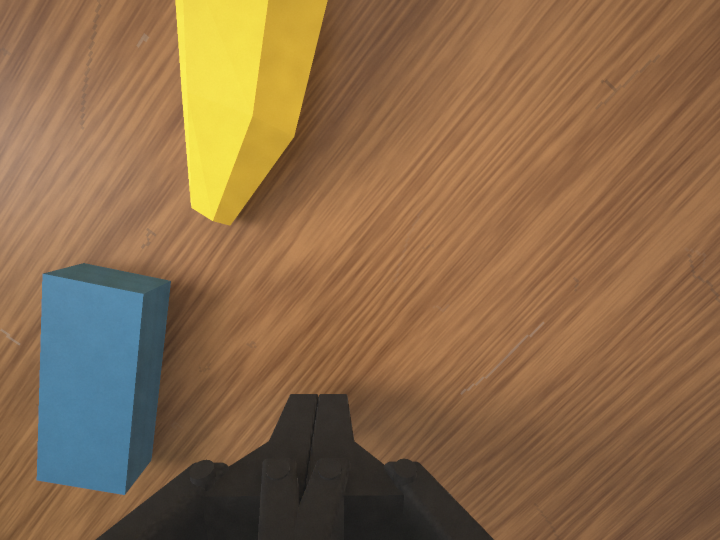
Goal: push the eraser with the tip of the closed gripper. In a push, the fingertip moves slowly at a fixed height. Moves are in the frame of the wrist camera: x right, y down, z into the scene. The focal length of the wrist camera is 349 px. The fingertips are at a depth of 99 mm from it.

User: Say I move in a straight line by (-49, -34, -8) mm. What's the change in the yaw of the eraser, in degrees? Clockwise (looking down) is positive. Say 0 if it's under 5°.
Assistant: -26
